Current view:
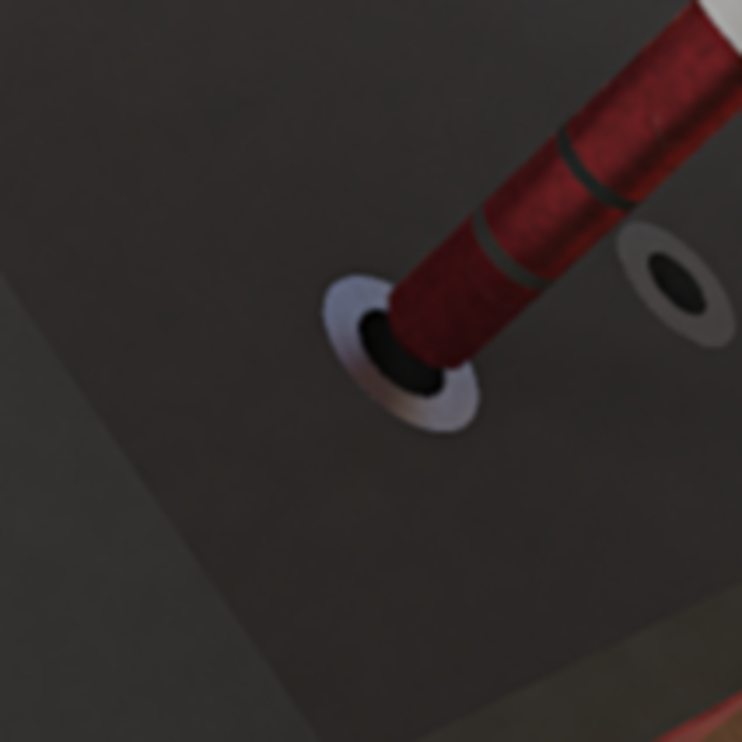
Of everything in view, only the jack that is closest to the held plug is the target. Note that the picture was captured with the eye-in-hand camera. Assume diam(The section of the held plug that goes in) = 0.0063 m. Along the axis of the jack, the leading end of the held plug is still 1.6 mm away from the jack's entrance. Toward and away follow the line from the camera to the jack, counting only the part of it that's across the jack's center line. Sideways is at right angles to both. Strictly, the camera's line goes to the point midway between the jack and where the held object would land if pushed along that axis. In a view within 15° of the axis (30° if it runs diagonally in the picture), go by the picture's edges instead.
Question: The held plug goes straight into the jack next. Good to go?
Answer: Yes. It's lined up and straight, so push it straight in.
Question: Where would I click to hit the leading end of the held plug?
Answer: [418, 337]
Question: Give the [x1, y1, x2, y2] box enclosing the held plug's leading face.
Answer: [389, 307, 447, 366]
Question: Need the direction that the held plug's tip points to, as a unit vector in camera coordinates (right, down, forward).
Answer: [-0.69, 0.58, 0.42]
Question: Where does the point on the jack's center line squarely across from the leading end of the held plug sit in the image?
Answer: [418, 337]
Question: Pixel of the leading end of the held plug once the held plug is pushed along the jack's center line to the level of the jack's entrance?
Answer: [401, 352]
